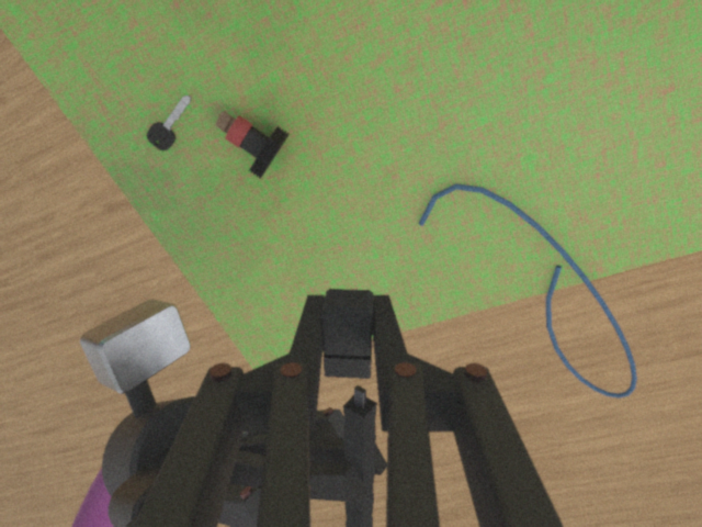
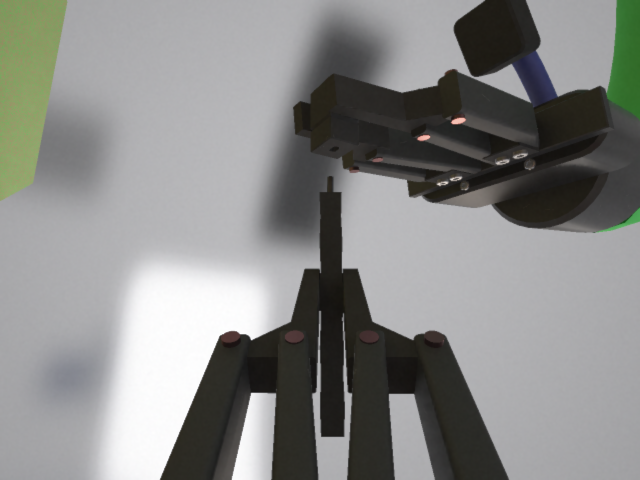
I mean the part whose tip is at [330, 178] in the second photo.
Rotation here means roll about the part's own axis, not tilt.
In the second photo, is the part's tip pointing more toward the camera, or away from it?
Away
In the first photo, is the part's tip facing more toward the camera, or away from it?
Toward
